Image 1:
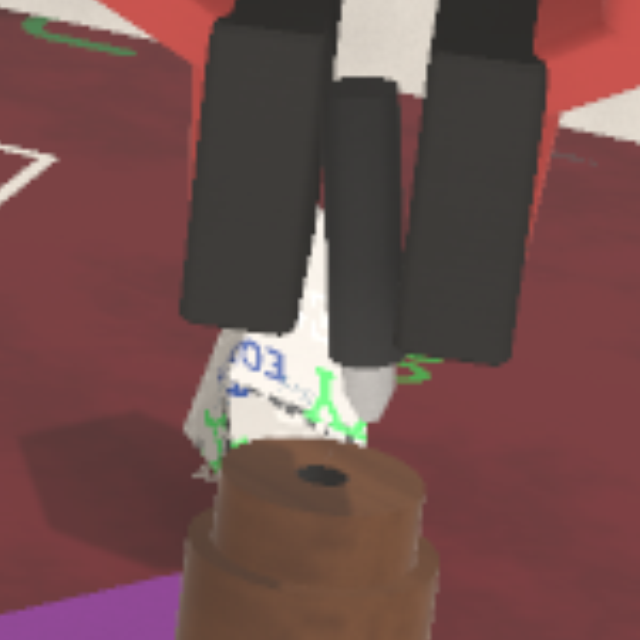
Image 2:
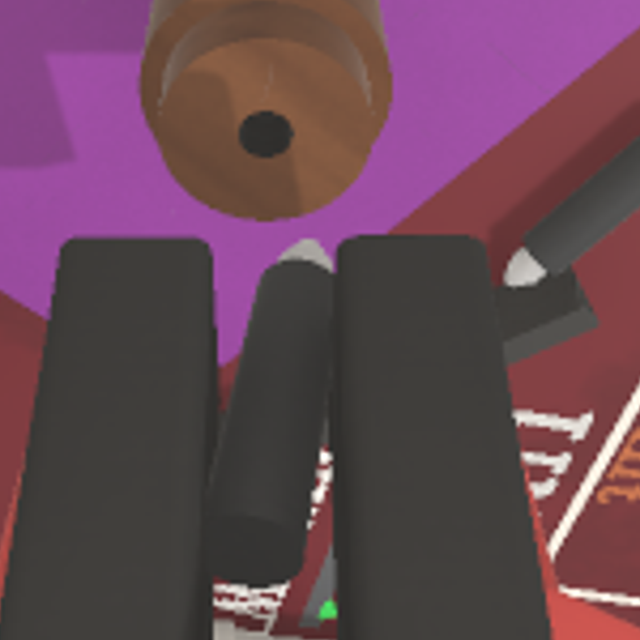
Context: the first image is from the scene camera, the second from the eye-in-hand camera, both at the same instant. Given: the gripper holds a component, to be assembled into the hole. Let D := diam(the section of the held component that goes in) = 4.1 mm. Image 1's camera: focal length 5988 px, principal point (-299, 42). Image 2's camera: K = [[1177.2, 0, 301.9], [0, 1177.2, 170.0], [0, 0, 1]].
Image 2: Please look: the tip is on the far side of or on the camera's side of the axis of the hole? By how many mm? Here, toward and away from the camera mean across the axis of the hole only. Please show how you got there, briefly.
Image 2: tip at (309, 247), hole at (265, 134)
Image 1: tip at (369, 418), hole at (322, 475)
Let g be the gap along the axis, d the offset away from image 2's camera, and s the offset to the right in image 2
s ≈ 3.2 mm
In image 2 it looks 8.5 mm out along the axis: 0.54 g + 0.84 d - 0.03 s = 8.5
In image 1 it looks 5.1 mm out along the axis: 0.93 g - 0.37 d = 5.1
Solving: g = 7.6 mm, d = 5.3 mm
Answer: far side, 5.3 mm
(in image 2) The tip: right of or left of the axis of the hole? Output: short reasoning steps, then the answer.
Tip at (309, 247), hole at (265, 134)
Gap along the axis ≈ 7.6 mm
Pushed straight in, it lands at (306, 189)
Its miss has a component of 39.9 px right
Scale that way ≈ 12.6 px/mm
Offset = 39.9 / 12.6 = 3.2 mm
Answer: right
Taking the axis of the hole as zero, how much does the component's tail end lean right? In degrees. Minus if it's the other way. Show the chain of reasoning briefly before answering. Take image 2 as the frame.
Tip at (309, 247)
20 mm back along its center line: (270, 445)
If it were straight, that would be at (317, 449)
The difference has a component of 47.7 px left
At about 16.3 px/mm, that's 47.7 / 16.3 = 2.9 mm
Its tail end leans asin(2.9 / 20) = 8° that way, so its tip points right
Answer: -8
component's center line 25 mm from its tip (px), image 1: (361, 123)
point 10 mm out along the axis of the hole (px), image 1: (337, 362)
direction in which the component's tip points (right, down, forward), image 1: [0.06, 0.96, 0.28]
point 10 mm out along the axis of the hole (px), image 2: (265, 210)
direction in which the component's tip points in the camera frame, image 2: [0.12, -0.55, 0.82]
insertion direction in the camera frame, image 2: [-0.02, -0.57, 0.82]
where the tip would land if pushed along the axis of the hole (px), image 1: (357, 504)
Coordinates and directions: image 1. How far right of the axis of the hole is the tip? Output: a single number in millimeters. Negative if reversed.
3.1
